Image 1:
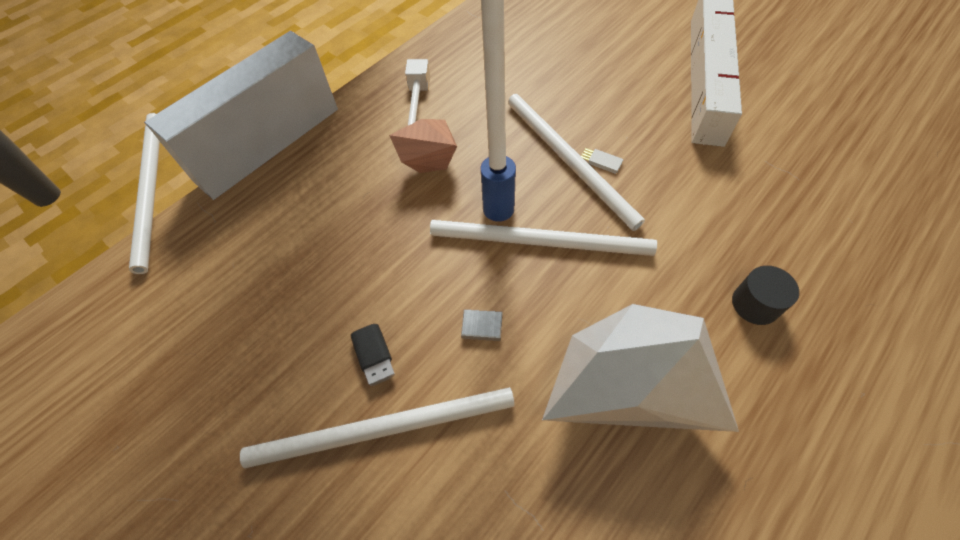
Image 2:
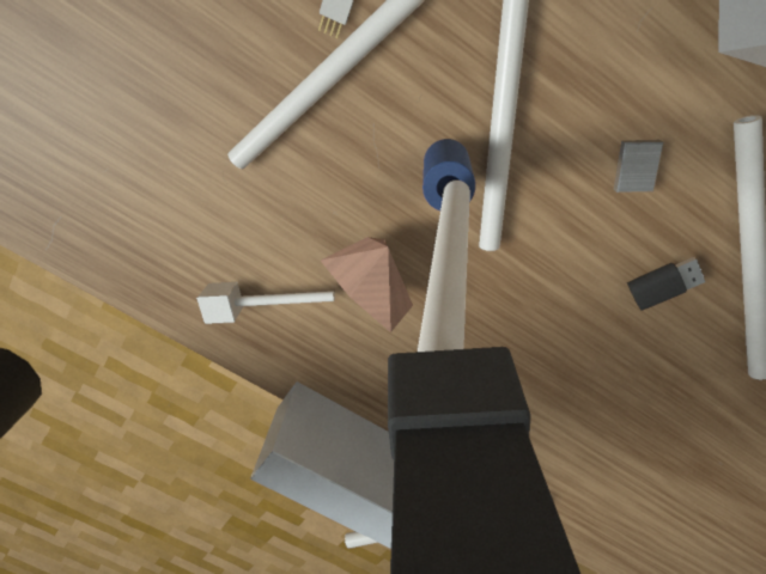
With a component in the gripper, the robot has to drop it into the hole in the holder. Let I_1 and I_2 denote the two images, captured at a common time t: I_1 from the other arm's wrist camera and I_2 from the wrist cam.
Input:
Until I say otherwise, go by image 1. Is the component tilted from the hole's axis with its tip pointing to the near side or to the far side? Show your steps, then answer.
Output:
If it were straight, the component would be seen about 42° from end-on
It's seen about 47° from end-on
Its back end leans 47 - 42 = 5° to the far side, so its tip points to the near side
Answer: near side
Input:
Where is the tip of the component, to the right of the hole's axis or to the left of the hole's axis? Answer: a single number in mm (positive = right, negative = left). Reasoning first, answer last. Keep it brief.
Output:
Tip at (497, 163), hole at (498, 167)
Gap along the axis ≈ 6.3 mm
Pushed straight in, it lands at (497, 171)
Its miss has a component of 0.6 px left
Scale that way ≈ 1.73 px/mm
Offset = 0.6 / 1.73 = 0.3 mm
Answer: -0.3
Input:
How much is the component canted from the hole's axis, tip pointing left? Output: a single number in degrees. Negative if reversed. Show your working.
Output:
Tip at (497, 163)
50 mm back along its center line: (495, 86)
If it were straight, that would be at (496, 91)
The difference has a component of 1.4 px left
At about 2.08 px/mm, that's 1.4 / 2.08 = 0.7 mm
Its back end leans asin(0.7 / 50) = 1° that way, so its tip points right
Answer: -1
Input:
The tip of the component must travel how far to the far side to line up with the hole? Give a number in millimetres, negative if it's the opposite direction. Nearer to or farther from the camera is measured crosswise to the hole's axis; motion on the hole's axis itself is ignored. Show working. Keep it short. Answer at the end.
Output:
Image 1: tip at (497, 163), hole at (498, 167)
Image 2: tip at (456, 192), hole at (449, 187)
Let g be the gap along the axis, d the offset away from image 1's camera, and s the offset to the right in image 1
s ≈ -0.3 mm
In image 1 it looks 2.2 mm out along the axis: 0.67 g + 0.75 d = 2.2
In image 2 it looks 2.7 mm across the axis (right is positive): -1.0 d + 0.04 s = 2.7
Solving: g = 6.3 mm, d = -2.7 mm
Answer: +2.7
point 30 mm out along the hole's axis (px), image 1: (497, 128)
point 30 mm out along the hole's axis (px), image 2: (452, 214)
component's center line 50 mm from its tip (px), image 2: (451, 248)
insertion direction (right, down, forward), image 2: [0.08, -0.47, 0.88]
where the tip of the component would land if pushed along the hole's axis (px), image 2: (456, 187)
